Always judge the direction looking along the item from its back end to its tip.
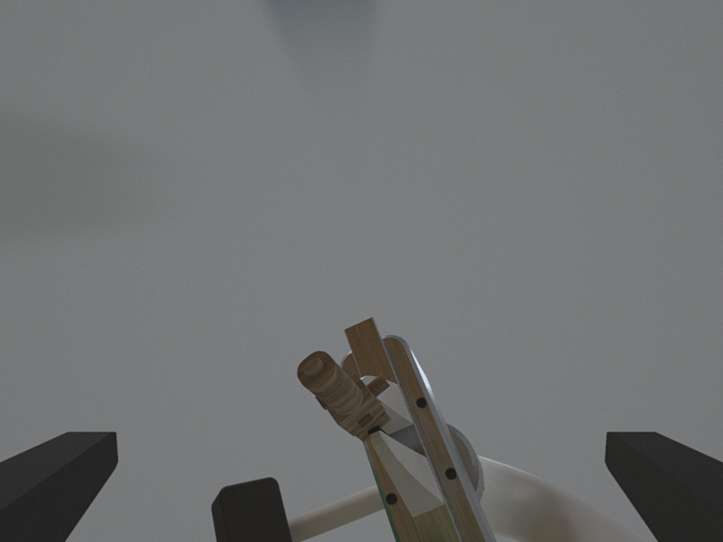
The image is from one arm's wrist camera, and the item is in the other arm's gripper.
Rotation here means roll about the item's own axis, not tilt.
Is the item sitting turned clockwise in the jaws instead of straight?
Yes
